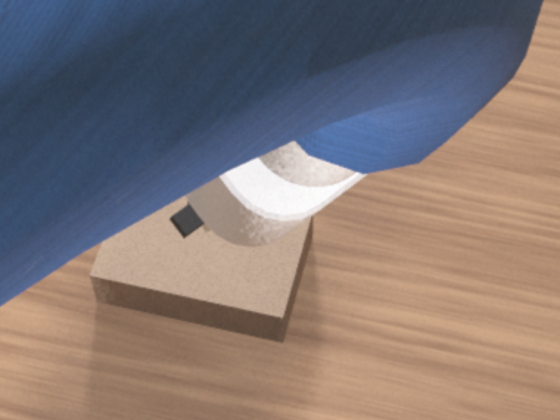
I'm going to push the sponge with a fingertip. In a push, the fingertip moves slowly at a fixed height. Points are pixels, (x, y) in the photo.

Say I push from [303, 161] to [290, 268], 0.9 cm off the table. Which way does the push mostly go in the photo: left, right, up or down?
down

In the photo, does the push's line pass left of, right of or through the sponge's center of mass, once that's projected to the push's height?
Right of it

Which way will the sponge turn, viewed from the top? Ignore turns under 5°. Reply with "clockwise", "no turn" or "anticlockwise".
clockwise
